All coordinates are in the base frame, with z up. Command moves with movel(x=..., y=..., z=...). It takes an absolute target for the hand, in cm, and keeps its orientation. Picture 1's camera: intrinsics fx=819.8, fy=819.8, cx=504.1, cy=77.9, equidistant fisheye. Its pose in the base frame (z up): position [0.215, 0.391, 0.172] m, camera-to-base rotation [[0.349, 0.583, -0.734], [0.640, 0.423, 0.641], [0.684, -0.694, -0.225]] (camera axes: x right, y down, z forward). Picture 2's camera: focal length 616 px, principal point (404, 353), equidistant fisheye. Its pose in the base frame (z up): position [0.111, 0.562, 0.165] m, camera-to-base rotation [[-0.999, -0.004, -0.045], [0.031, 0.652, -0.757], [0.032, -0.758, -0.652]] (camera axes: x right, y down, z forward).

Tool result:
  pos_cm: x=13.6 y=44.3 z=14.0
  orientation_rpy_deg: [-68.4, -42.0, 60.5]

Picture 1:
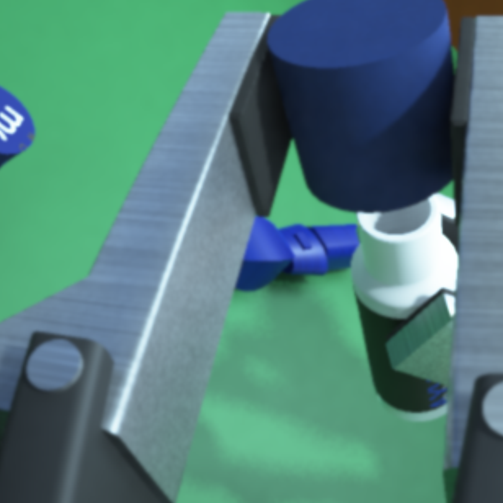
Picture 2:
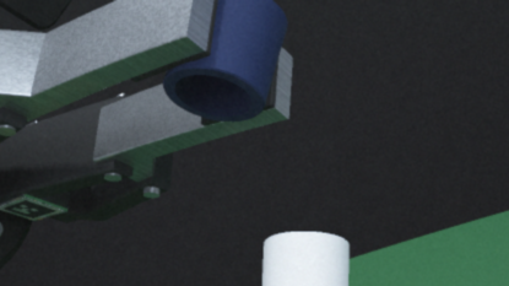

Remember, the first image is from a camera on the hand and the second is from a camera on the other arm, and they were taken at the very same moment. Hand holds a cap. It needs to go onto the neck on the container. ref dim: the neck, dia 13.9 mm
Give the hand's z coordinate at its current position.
14.0 cm
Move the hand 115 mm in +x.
movel(x=25.1, y=44.3, z=14.0)
